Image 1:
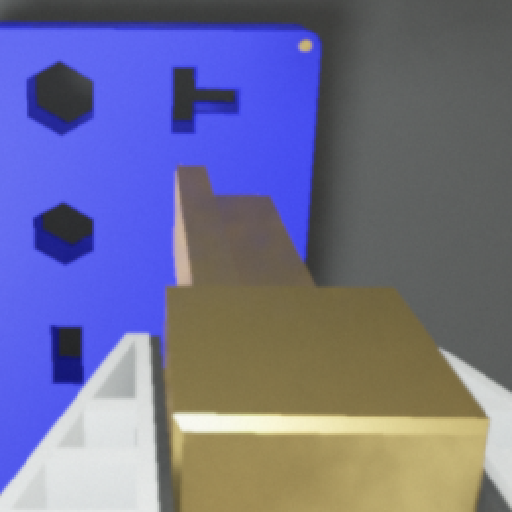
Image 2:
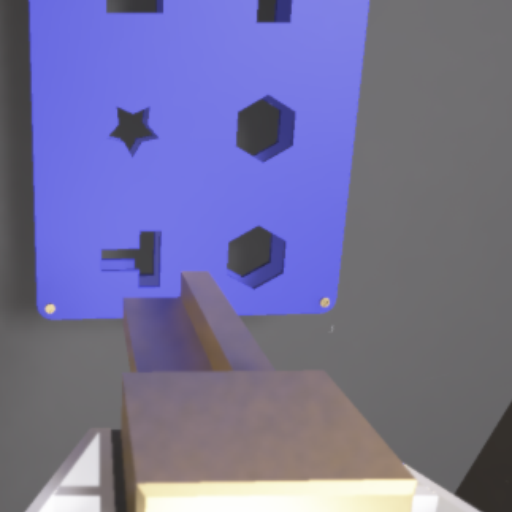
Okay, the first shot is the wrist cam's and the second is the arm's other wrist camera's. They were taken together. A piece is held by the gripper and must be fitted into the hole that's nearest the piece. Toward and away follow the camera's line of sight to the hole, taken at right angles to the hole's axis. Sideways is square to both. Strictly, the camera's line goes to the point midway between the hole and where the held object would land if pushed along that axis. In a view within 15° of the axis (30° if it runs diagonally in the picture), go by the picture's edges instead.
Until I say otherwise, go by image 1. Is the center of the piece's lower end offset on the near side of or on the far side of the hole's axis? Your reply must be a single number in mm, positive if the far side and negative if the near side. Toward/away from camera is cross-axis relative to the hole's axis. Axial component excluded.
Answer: 8
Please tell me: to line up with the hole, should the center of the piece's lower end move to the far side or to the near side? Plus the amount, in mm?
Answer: 8 mm to the near side
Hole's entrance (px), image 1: [206, 100]
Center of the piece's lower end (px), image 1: [221, 209]
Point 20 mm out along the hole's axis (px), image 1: [210, 116]
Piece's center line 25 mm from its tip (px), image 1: [237, 263]
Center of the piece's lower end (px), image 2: [164, 310]
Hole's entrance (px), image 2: [130, 260]
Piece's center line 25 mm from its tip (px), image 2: [181, 356]
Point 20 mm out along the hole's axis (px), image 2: [137, 277]
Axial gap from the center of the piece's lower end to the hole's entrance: 70 mm
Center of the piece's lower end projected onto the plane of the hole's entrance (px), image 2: [132, 239]
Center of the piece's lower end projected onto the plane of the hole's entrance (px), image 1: [203, 124]
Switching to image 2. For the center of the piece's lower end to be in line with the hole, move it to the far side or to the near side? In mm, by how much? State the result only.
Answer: 8 mm to the far side
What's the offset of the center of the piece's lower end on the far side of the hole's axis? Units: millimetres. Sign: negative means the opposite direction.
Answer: -8
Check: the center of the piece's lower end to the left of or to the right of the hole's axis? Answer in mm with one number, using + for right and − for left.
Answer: 4
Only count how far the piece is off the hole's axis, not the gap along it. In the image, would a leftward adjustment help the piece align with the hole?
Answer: Yes
